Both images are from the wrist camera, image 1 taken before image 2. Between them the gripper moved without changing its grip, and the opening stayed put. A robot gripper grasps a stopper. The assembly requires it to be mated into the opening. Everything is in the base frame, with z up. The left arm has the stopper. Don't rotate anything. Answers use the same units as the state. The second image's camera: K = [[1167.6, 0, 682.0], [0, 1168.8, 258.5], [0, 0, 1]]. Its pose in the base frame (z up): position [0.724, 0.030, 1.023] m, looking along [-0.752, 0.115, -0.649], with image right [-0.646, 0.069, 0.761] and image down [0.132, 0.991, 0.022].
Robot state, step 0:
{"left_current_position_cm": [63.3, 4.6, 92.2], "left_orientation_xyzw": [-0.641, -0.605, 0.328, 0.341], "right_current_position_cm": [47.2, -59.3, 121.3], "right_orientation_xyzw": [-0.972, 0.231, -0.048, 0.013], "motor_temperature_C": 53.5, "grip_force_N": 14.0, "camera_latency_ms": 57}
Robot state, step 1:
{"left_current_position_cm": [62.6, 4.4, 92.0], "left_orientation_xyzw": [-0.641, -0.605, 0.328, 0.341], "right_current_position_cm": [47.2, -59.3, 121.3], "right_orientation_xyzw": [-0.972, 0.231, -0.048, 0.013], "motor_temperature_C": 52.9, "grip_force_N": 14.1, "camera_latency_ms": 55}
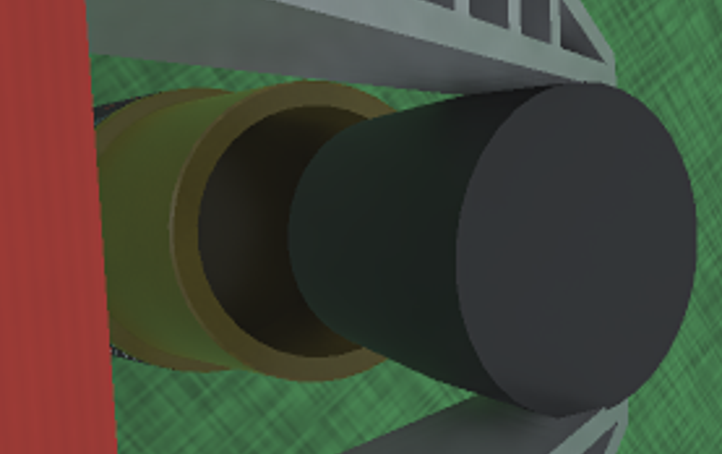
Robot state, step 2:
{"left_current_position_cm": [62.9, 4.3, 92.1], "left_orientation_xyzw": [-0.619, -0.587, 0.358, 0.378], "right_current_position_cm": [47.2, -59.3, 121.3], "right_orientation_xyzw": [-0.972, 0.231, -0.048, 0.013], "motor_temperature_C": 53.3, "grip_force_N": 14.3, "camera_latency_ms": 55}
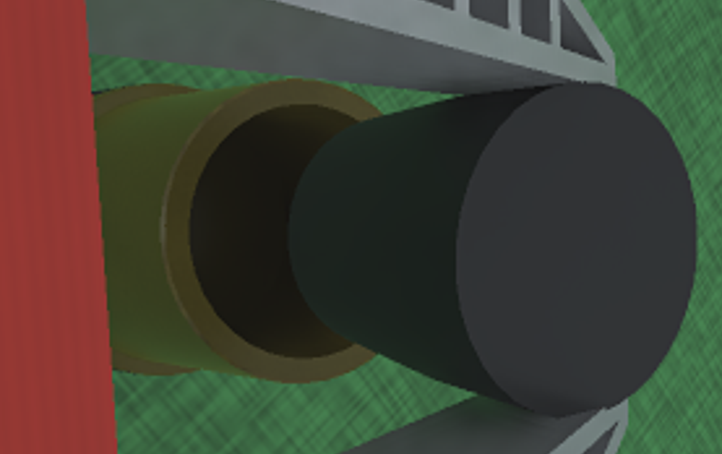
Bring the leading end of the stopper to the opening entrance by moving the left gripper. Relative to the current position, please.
[0.0, 0.0, -1.8]
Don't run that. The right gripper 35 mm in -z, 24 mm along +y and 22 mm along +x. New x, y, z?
[49.4, -56.9, 117.8]
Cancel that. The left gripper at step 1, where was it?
[62.6, 4.4, 92.0]
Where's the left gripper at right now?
[62.9, 4.3, 92.1]
